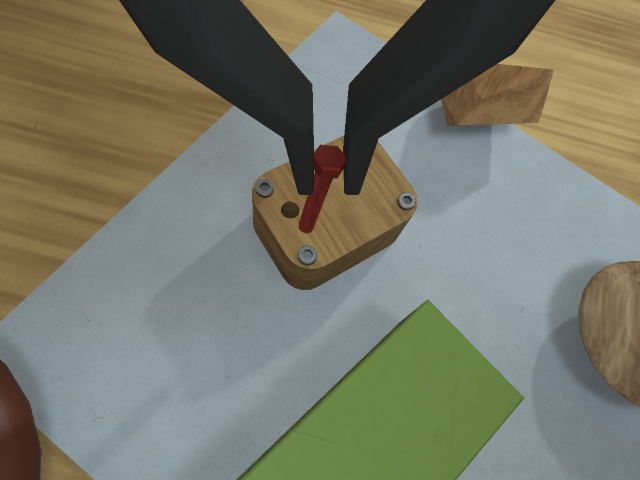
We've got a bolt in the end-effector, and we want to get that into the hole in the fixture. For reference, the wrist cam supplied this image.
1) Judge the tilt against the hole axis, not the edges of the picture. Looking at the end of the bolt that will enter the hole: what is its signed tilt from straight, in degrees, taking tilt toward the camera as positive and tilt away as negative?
7°
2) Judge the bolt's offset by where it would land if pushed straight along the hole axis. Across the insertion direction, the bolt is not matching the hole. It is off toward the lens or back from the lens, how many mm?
Toward the lens, 8.0 mm.
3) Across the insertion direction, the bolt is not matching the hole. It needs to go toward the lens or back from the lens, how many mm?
Back from the lens, 8.0 mm.
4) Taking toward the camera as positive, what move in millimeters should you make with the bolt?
-8.0 mm
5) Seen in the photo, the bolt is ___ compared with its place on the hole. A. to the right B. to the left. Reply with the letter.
A
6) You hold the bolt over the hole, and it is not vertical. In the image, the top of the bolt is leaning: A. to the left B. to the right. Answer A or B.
B
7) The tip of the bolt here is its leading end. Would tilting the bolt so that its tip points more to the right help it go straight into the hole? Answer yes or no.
yes
